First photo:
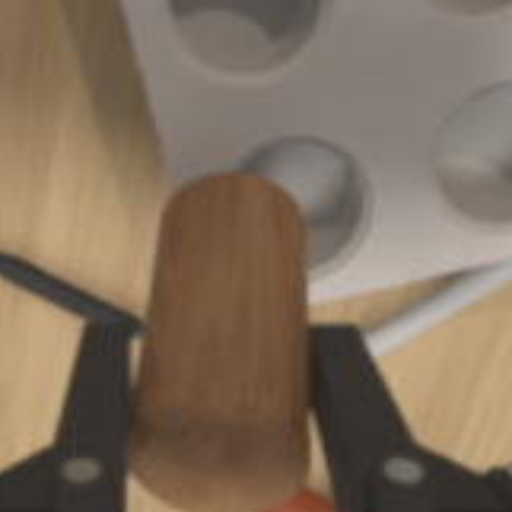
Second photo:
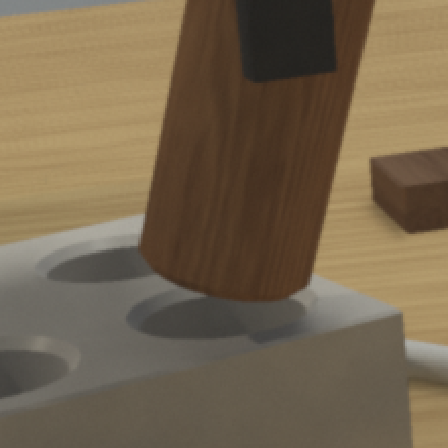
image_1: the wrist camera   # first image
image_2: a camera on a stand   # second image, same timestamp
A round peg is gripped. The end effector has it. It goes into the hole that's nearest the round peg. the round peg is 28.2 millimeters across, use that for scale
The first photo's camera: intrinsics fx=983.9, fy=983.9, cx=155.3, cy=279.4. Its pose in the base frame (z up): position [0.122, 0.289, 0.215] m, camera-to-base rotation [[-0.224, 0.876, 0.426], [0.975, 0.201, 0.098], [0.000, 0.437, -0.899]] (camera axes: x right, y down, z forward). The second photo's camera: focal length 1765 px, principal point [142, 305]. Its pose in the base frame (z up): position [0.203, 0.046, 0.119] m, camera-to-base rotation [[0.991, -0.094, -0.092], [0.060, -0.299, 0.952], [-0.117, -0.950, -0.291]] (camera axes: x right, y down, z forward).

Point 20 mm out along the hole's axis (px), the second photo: [209, 193]
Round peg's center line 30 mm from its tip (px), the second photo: [260, 95]
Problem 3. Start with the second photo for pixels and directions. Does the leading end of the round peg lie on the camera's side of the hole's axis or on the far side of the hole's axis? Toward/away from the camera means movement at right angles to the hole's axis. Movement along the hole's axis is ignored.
Camera's side
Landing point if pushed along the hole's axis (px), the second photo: [228, 331]
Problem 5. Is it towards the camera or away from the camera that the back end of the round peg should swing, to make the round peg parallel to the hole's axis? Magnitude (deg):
Away, 3 degrees
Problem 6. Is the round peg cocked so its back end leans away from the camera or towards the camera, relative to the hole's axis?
Towards
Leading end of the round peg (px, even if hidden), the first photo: [232, 224]
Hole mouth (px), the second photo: [221, 307]
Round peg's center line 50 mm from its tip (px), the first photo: [219, 426]
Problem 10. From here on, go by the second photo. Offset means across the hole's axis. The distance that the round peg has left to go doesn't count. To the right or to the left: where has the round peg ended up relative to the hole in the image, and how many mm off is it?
To the right, 0.6 mm
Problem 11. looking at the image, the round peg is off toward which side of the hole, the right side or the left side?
the right side
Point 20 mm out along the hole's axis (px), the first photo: [307, 254]
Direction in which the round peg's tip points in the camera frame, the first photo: [0.10, -0.67, 0.73]
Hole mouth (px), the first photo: [293, 213]
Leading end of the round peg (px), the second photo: [221, 274]
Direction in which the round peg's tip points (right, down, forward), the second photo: [-0.18, 0.92, 0.34]
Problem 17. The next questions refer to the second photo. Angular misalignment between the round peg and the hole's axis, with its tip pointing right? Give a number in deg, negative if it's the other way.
-17
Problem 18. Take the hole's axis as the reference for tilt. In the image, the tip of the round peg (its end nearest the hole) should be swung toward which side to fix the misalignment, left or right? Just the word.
right
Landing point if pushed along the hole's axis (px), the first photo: [229, 205]
